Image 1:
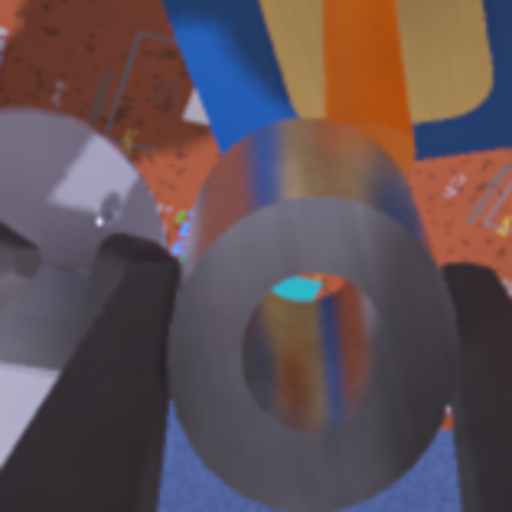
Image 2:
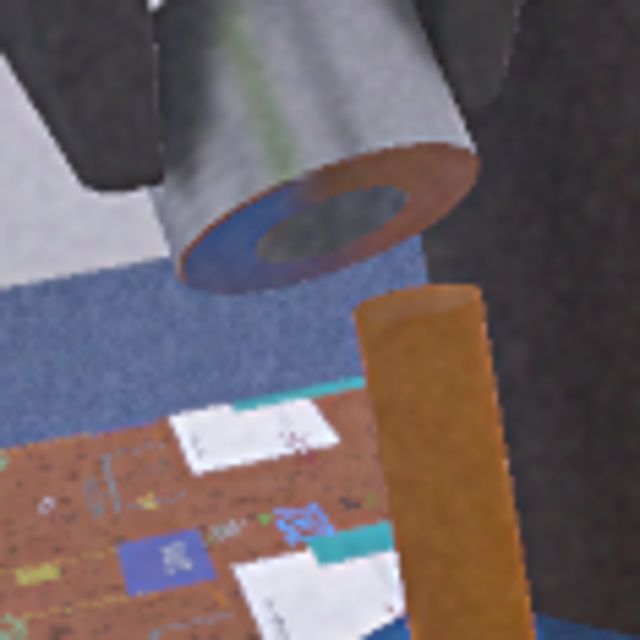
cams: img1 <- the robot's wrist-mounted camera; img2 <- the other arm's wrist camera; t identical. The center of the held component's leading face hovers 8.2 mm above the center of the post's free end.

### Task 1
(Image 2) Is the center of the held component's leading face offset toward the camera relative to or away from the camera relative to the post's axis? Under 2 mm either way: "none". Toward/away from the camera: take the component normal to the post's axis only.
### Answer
toward
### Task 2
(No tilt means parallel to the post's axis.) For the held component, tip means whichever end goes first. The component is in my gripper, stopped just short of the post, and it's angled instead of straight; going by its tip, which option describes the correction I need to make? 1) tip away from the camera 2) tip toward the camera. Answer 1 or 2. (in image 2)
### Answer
1
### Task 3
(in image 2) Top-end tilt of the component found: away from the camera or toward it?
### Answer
The top end is tilted 29.4° away from the camera.
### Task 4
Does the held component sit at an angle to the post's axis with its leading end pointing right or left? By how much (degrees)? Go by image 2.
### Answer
right, 11.9°
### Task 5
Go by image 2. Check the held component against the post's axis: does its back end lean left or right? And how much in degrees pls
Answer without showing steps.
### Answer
left, 11.9°
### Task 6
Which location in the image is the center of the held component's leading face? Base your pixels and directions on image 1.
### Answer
[305, 238]
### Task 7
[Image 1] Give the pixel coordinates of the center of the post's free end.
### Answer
[370, 154]
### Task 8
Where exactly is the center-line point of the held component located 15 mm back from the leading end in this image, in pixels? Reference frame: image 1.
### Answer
[313, 332]
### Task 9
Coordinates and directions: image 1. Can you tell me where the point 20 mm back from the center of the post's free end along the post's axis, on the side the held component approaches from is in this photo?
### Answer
[385, 357]
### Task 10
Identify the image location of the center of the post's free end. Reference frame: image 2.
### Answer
[416, 301]
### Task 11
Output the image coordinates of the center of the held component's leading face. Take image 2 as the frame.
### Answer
[331, 225]
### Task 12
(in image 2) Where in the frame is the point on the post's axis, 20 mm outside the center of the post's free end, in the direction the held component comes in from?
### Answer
[376, 53]
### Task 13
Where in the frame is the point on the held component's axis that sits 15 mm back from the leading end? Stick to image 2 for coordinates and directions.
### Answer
[265, 55]
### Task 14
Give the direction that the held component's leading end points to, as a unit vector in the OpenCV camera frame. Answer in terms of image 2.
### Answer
[0.38, 0.85, -0.37]
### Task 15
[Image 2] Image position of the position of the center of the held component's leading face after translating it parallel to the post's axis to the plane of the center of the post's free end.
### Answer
[348, 328]
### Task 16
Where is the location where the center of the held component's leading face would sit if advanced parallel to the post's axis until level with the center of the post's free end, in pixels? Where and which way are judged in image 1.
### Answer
[305, 165]
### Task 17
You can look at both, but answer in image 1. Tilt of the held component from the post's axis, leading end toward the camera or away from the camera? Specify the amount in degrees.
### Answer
away, 31.3°
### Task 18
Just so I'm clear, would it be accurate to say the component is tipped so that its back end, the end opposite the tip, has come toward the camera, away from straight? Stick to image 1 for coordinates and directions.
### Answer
Yes
